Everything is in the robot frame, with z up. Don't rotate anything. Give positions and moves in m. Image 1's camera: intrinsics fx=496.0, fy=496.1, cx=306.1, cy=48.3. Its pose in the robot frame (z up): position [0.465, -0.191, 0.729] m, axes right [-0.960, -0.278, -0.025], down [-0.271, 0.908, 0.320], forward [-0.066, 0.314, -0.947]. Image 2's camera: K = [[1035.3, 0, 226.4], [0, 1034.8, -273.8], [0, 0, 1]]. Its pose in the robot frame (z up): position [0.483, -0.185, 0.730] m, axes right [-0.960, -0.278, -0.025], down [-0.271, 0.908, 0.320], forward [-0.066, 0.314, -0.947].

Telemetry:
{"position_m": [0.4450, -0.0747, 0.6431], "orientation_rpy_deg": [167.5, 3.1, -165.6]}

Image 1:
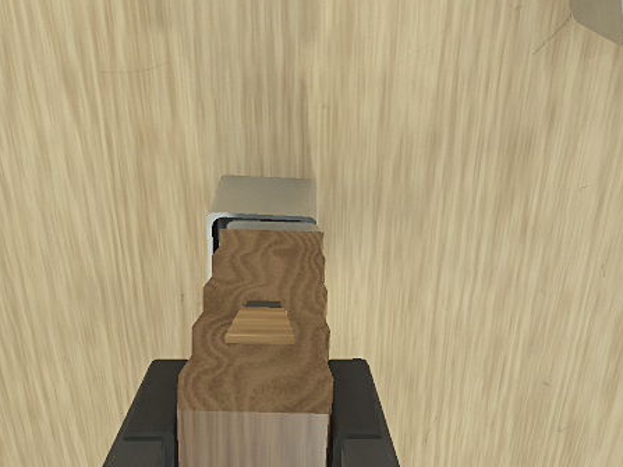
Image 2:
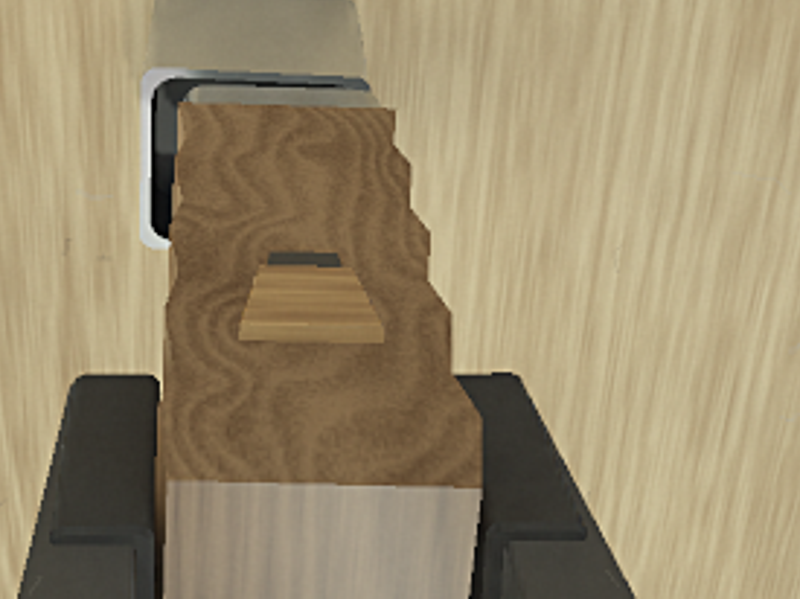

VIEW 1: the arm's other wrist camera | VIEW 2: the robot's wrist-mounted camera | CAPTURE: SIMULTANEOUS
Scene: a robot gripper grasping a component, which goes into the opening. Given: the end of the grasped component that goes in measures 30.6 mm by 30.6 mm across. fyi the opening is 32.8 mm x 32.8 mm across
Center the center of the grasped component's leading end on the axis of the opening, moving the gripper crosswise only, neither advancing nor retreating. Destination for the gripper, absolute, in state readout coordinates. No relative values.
[0.4484, -0.0715, 0.6431]
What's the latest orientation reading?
[167.5, 3.1, -165.6]
